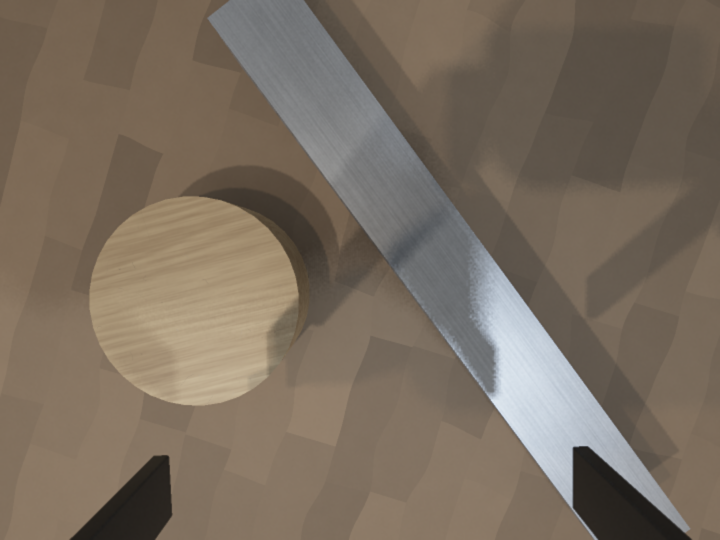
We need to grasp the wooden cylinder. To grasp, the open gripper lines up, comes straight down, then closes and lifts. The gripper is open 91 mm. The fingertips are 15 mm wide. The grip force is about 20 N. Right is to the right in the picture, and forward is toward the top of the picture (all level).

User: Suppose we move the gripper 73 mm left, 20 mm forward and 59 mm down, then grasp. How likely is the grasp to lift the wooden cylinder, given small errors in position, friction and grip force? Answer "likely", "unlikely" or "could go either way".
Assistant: unlikely

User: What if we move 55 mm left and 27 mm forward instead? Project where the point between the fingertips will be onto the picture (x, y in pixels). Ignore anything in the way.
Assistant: (129, 364)

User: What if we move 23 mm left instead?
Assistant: (272, 479)

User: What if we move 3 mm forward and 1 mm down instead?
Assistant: (370, 464)

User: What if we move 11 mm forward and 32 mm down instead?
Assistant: (369, 386)

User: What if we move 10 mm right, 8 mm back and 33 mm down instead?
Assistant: (400, 448)

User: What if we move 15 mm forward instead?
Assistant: (370, 414)
